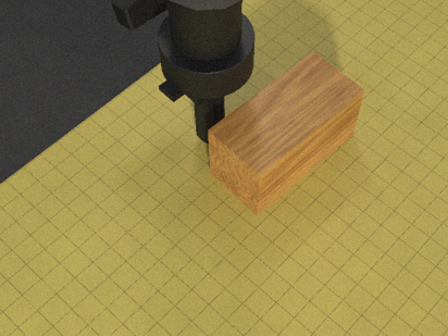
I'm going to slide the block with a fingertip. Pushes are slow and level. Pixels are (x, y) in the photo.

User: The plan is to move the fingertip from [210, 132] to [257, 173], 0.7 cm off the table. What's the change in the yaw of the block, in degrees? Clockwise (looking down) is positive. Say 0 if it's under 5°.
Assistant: -29
